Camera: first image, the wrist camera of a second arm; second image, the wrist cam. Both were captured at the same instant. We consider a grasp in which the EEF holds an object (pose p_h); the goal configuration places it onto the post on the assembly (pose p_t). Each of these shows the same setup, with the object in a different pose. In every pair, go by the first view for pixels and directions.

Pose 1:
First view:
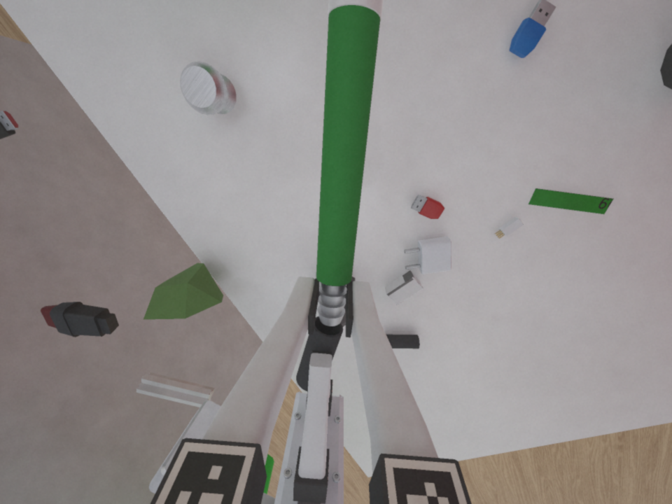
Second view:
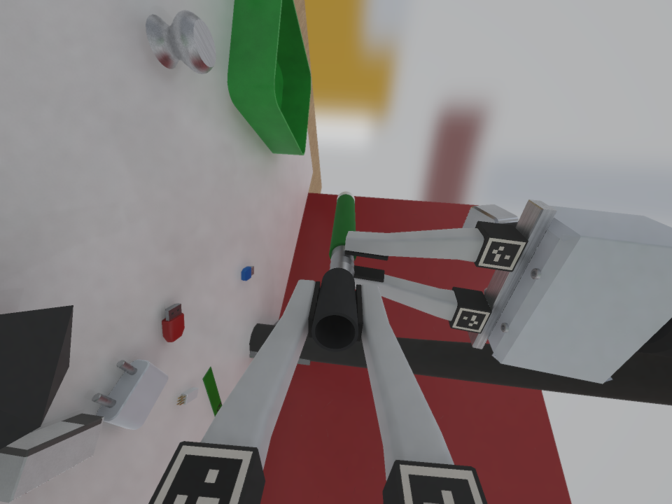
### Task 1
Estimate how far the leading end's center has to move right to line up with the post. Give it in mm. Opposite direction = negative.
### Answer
1.0
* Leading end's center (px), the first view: (328, 325)
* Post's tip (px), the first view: (330, 319)

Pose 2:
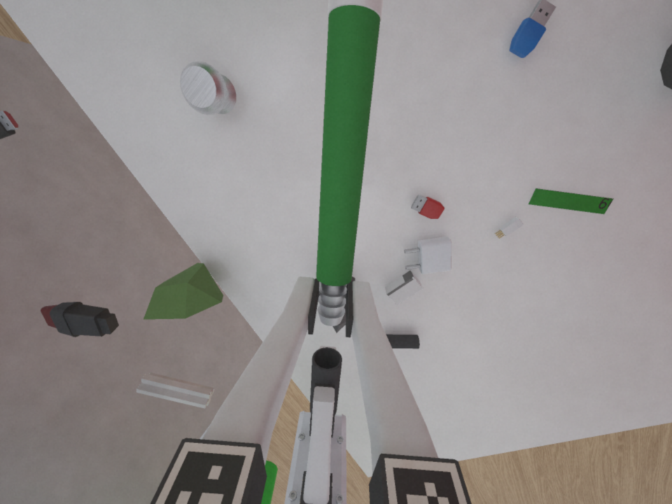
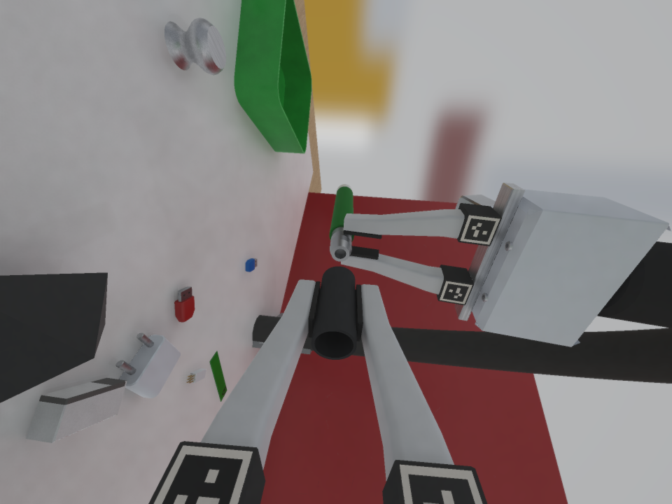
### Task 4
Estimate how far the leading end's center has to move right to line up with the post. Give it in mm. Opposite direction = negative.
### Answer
0.2
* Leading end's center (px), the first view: (327, 358)
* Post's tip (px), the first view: (330, 319)

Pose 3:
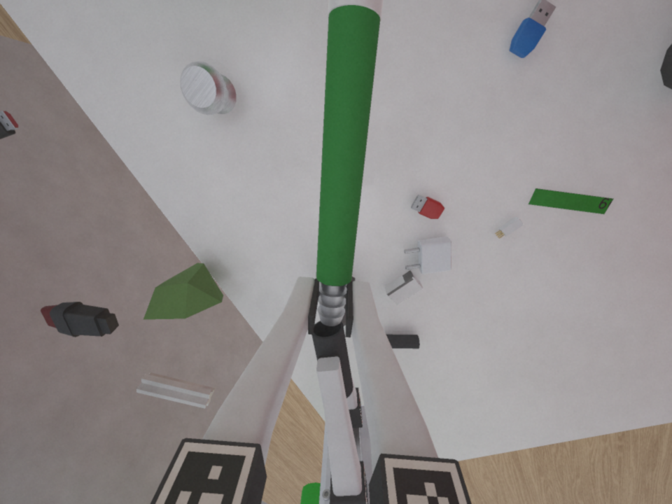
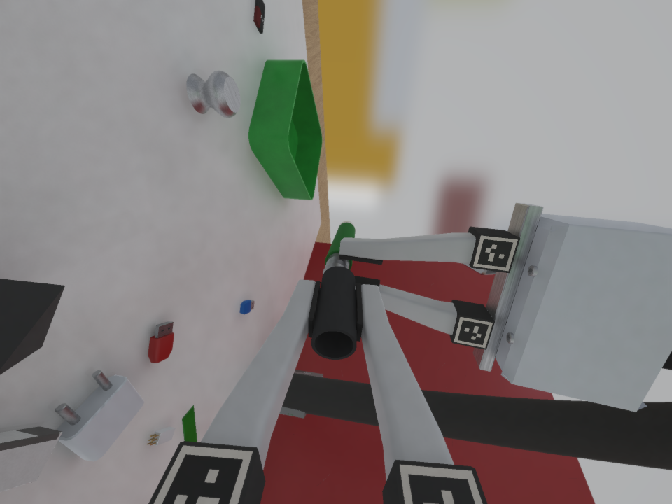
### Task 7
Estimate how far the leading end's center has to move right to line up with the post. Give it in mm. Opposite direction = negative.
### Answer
1.4
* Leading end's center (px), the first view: (327, 327)
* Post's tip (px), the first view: (330, 319)

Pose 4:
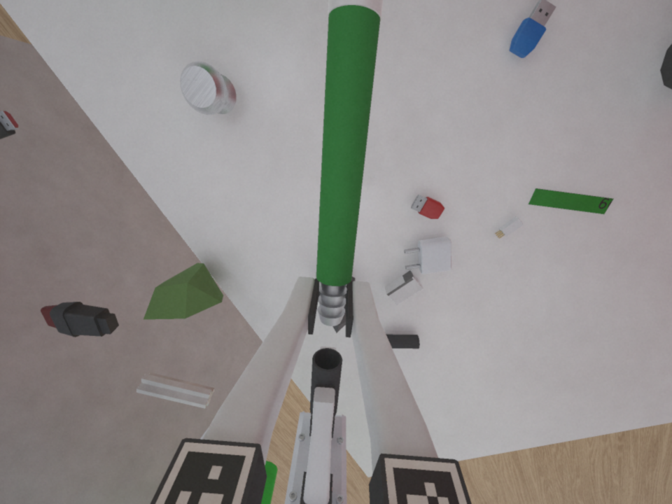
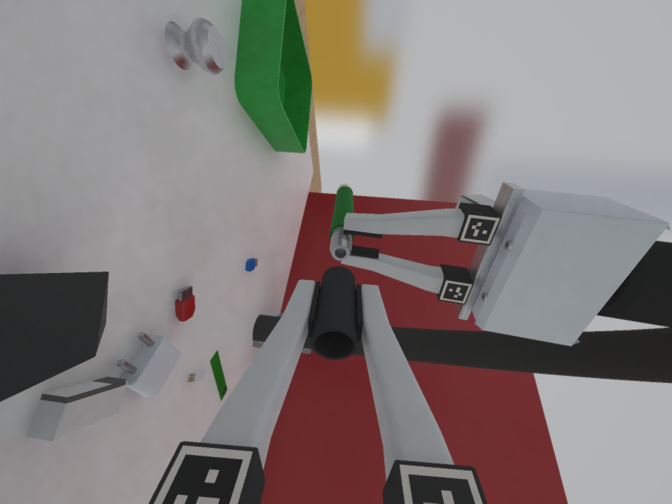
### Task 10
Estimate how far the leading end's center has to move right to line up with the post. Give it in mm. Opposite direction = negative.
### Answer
0.0
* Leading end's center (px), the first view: (327, 358)
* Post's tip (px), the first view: (330, 319)

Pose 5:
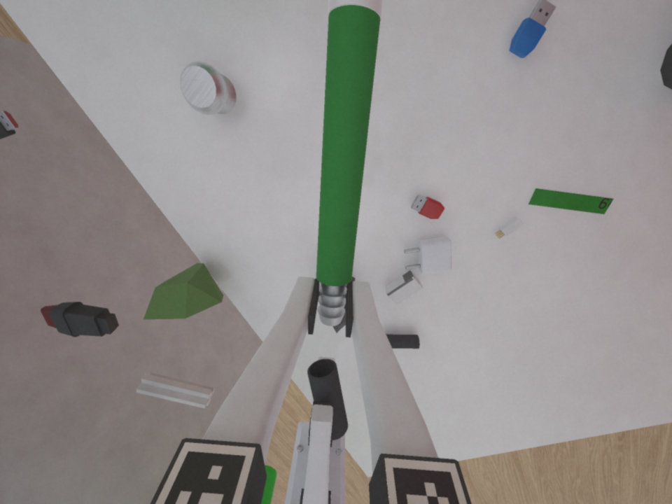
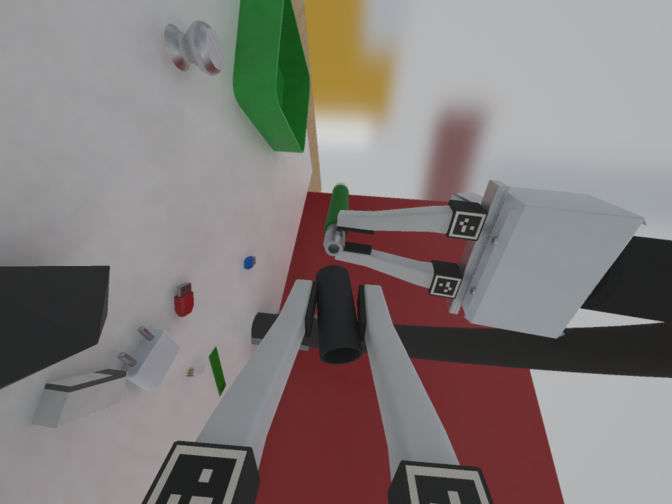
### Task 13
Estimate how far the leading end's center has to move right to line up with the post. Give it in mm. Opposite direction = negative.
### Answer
2.6
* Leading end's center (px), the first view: (321, 368)
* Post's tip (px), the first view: (330, 319)

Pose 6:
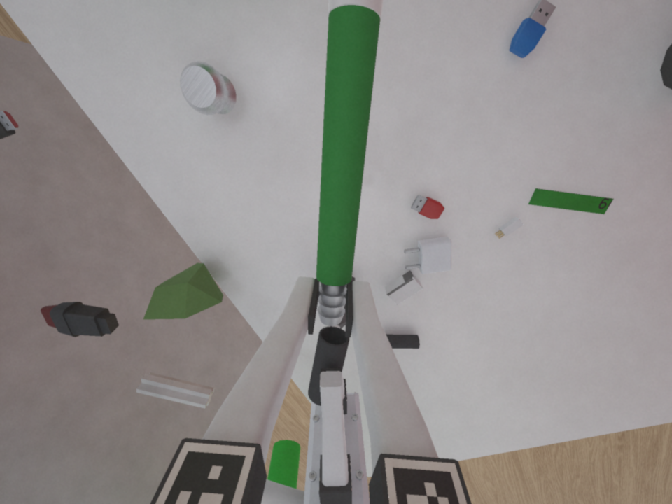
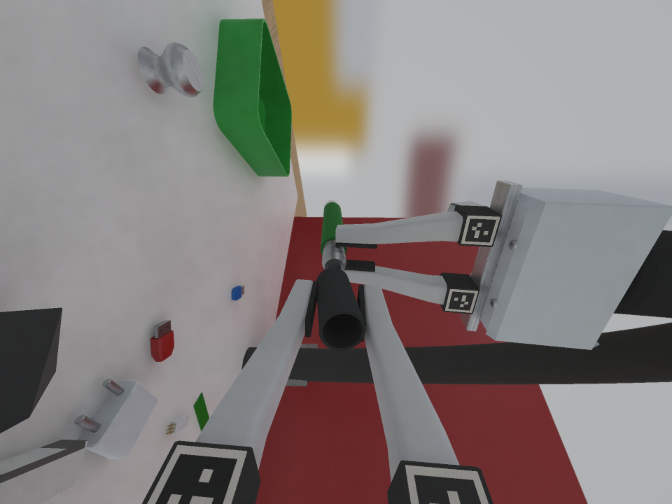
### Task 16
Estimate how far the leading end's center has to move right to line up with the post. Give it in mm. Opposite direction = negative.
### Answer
-2.6
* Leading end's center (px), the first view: (334, 335)
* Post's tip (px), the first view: (330, 319)
